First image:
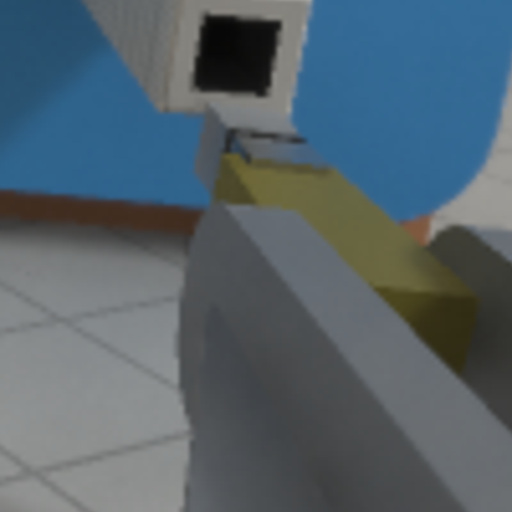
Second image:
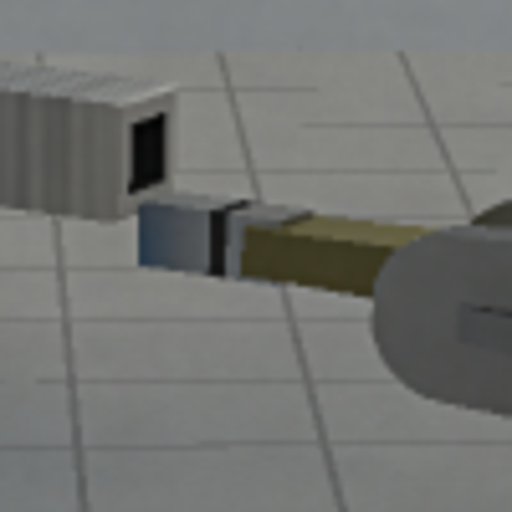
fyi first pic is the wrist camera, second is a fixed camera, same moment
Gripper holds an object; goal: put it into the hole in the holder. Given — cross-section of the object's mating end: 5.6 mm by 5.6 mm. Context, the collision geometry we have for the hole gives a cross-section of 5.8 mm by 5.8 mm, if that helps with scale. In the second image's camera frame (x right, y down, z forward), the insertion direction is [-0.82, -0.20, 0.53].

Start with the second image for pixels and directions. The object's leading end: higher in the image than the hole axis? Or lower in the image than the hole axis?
Lower
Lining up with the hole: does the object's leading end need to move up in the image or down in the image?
Up
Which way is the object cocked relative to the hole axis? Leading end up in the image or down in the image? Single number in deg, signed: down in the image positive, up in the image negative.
0
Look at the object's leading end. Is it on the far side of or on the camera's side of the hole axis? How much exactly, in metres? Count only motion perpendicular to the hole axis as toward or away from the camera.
Far side, 0.0027 m
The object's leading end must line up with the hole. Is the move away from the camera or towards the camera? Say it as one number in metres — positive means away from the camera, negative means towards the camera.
-0.0027
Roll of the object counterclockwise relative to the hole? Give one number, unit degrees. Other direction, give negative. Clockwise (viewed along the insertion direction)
-2
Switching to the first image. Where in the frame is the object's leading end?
[234, 139]
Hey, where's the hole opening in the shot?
[235, 55]
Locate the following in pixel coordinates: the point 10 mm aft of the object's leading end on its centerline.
[268, 182]
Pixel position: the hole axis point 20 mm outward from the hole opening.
[310, 134]
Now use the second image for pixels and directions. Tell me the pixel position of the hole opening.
[147, 153]
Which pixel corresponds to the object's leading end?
[154, 227]
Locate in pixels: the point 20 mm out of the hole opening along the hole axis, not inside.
[356, 181]
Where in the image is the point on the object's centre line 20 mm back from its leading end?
[361, 257]
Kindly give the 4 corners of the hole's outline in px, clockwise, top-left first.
[130, 125], [165, 113], [164, 180], [129, 193]
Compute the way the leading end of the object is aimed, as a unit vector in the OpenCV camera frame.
[-0.82, -0.20, 0.53]
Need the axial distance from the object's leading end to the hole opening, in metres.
0.0002 m
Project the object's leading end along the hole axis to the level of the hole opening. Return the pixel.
[152, 227]
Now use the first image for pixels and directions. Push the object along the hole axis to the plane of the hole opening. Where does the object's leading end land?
[234, 139]
